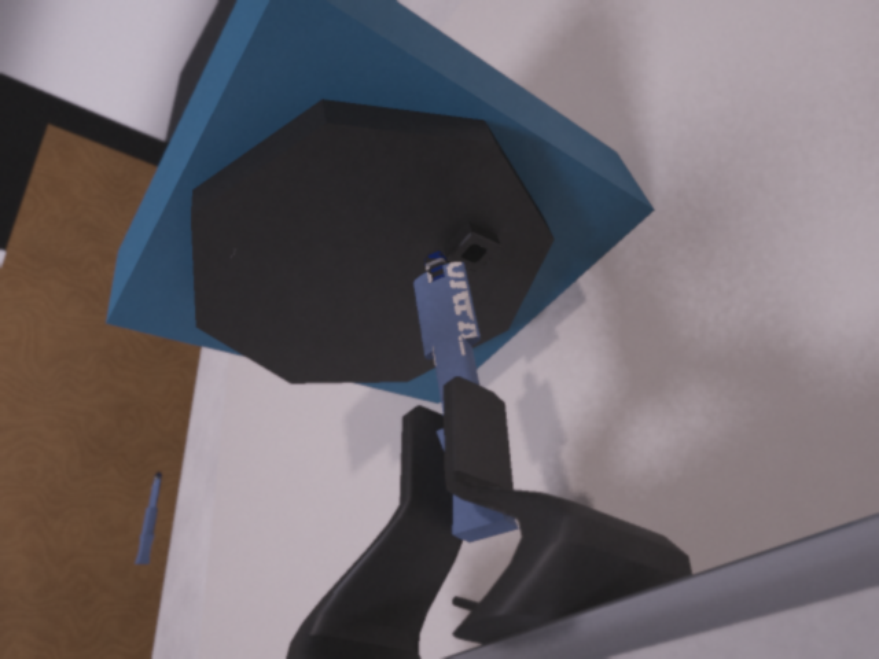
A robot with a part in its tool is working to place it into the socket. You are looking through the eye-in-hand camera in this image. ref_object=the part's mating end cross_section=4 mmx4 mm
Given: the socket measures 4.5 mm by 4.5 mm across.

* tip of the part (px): (435, 253)
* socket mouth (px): (474, 253)
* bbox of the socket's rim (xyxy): [459, 243, 488, 264]
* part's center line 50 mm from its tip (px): (477, 482)
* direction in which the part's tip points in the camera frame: [-0.14, -0.81, 0.57]
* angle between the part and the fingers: 9°
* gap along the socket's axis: 2.0 mm
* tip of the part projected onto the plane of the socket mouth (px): (433, 246)
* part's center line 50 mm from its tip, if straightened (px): (498, 470)
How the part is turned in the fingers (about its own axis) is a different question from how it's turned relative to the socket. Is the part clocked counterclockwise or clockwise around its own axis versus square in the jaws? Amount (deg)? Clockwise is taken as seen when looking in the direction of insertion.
clockwise, 26°
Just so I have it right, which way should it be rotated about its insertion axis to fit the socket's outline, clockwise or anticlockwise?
Anticlockwise
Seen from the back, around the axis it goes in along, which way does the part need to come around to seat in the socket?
Counterclockwise
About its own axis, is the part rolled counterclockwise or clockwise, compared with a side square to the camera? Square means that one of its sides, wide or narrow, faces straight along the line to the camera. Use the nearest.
counterclockwise
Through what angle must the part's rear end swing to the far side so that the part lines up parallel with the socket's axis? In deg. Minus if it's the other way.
-3
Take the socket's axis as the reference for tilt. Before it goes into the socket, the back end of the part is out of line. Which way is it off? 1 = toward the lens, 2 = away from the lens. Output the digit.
2
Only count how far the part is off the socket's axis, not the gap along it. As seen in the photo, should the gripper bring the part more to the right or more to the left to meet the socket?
It should bring it more to the right.
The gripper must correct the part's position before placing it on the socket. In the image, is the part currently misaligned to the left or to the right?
To the left
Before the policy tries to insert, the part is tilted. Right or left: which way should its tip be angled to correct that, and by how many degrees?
Left, 5 degrees
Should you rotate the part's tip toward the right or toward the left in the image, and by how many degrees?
Toward the left, 5°
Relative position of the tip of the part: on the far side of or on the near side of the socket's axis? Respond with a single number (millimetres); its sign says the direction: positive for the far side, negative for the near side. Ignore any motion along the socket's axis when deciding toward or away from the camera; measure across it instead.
-5.9
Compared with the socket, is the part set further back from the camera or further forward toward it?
Further forward
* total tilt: 6°
